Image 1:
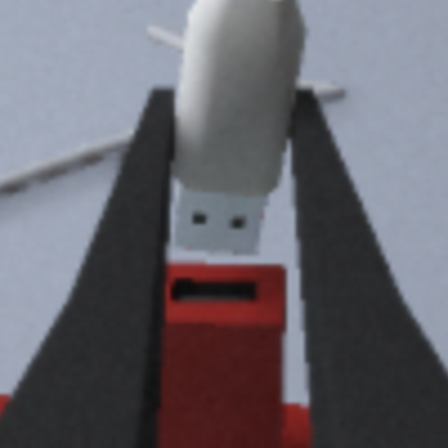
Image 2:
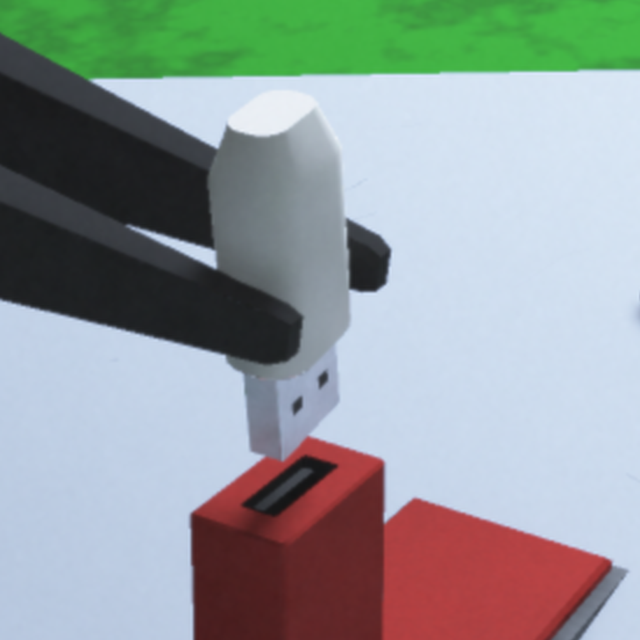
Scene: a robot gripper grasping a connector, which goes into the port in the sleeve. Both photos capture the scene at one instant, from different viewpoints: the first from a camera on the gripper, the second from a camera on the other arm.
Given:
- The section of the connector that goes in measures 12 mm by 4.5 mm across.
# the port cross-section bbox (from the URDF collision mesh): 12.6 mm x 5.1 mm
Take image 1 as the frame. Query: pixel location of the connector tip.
(214, 243)

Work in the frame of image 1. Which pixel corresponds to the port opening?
(214, 290)

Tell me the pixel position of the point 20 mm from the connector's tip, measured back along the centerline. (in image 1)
(232, 124)

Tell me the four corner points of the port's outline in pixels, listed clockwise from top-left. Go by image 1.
(172, 278), (258, 280), (257, 303), (169, 301)

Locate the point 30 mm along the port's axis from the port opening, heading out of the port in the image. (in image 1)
(212, 116)

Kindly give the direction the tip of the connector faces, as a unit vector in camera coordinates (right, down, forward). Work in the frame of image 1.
[-0.12, 0.83, 0.54]

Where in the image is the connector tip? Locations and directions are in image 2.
(295, 427)

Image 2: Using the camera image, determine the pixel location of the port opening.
(290, 484)

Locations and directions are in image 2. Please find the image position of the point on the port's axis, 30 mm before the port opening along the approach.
(288, 252)

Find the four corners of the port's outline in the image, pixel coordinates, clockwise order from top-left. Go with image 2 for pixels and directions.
(238, 505), (304, 453), (340, 465), (275, 517)

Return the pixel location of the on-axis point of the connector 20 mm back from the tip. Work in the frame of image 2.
(285, 282)

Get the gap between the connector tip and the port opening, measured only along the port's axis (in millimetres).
8.0

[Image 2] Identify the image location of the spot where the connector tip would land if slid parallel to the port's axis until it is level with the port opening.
(296, 486)

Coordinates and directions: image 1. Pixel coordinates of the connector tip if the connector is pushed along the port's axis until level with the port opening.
(214, 287)

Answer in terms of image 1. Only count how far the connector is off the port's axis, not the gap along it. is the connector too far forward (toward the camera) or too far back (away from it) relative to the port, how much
too far back, 0.8 mm

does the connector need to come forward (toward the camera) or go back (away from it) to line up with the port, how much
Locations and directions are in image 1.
forward, 0.8 mm

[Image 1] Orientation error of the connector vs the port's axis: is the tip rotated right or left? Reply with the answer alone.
Left

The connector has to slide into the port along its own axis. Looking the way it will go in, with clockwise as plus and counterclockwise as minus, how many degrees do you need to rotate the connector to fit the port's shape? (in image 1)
+3°

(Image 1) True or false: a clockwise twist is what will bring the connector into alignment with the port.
True

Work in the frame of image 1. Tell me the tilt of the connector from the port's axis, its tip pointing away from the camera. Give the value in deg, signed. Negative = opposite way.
-1

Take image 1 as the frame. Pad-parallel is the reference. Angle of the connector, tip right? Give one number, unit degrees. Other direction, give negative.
-7
